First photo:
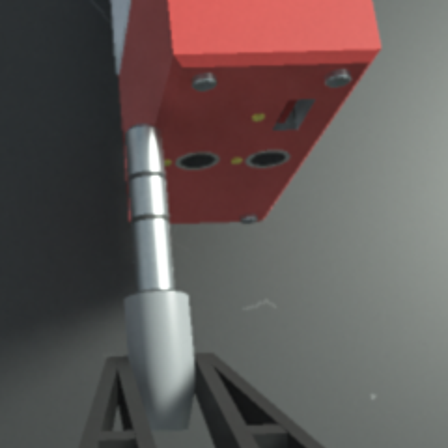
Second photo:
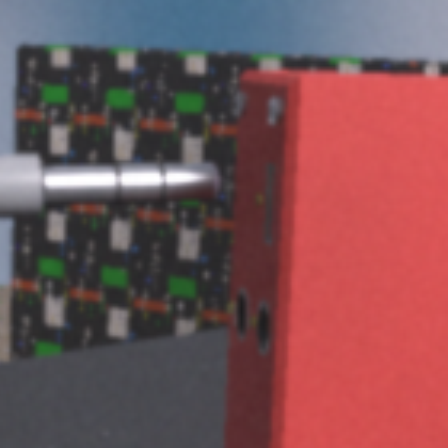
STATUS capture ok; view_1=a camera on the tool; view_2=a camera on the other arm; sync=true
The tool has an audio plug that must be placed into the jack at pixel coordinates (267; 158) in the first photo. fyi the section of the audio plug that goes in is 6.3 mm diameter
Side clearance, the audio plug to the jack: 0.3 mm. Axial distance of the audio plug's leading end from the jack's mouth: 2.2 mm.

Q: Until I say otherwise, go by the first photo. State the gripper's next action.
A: Tilt the audio plug's rear end 2 deg closer to the camera, pivoting on its tip. Move the audio plug 22.0 mm right and 25.5 mm farther from the camera. Then guide it straight in.
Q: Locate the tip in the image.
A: (142, 128)
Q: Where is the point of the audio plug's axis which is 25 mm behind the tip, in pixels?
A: (153, 268)
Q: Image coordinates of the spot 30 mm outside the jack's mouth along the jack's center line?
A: (288, 307)
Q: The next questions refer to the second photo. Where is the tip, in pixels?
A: (215, 182)
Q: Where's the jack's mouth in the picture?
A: (263, 327)
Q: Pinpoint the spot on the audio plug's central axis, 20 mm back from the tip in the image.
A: (97, 185)
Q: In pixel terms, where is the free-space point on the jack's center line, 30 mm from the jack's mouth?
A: (72, 326)
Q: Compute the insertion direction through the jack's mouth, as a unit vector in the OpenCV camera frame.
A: [0.98, 0.00, 0.19]
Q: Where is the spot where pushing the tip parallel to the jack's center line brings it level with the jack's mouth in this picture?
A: (228, 182)
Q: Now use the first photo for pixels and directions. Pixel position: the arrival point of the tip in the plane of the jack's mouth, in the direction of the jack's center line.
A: (141, 117)
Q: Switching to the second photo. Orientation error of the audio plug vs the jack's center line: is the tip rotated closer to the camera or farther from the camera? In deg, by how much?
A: 0 deg
